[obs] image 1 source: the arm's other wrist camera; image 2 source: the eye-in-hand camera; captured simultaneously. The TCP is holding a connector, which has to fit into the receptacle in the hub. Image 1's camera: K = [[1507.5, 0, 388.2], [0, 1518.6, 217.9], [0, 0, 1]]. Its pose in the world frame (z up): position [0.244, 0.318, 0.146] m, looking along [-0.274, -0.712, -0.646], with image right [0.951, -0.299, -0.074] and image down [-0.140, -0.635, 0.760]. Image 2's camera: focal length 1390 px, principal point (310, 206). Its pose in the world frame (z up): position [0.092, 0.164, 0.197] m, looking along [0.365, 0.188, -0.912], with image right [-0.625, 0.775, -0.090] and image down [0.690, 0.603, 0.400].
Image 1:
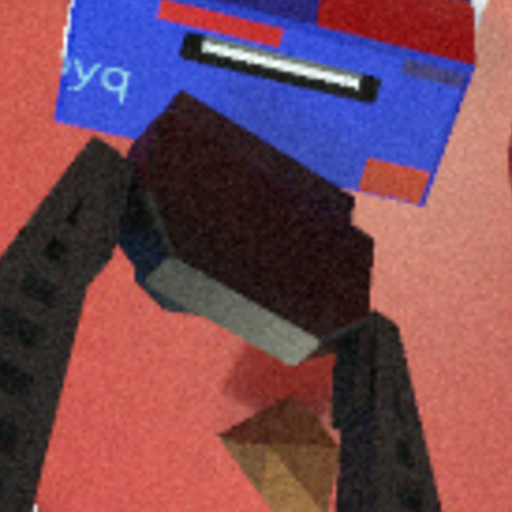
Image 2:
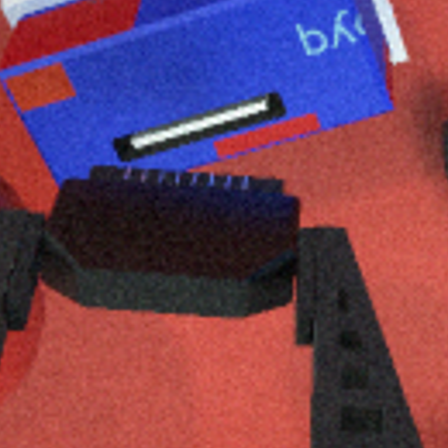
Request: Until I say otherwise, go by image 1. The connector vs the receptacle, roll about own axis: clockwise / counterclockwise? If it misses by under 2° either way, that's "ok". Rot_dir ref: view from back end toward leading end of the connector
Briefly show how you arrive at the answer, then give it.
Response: Across its leading end, its midline runs from (172, 98) to (347, 206)
Matched to the receptacle, that would run from (156, 128) to (365, 178)
So it's rolled about 23° clockwise
=> clockwise

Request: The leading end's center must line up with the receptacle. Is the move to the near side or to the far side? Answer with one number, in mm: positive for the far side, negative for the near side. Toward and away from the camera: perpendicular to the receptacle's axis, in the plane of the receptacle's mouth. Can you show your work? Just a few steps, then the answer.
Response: Image 1: leading end at (262, 153), receptacle at (281, 68)
Image 2: leading end at (187, 184), receptacle at (198, 127)
Let g be the gap along the axis, d the offset away from image 1's camera, and s the offset to the right in image 1
s ≈ -0.9 mm
In image 1 it looks 11.4 mm out along the axis: 0.55 g + 0.84 d = 11.4
In image 2 it looks 8.4 mm out along the axis: 0.53 g - 0.68 d + 0.5 s = 8.4
Solving: g = 18.5 mm, d = 1.4 mm
=> -1.4

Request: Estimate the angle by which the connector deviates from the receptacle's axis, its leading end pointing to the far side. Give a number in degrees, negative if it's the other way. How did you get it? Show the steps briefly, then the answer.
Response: If it were straight, the connector would be seen about 37° from end-on
It's seen about 41° from end-on
Its back end leans 41 - 37 = 4° to the far side, so its leading end points to the near side
=> -4
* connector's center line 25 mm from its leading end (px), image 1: (237, 289)
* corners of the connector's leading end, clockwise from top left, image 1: (181, 87), (357, 196), (337, 215), (162, 108)
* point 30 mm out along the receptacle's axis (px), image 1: (262, 199)
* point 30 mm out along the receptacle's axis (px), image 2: (179, 239)
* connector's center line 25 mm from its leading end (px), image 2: (165, 277)
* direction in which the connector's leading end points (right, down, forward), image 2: [0.04, -0.50, 0.86]
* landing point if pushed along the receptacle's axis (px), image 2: (199, 118)
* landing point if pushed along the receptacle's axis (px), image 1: (273, 75)
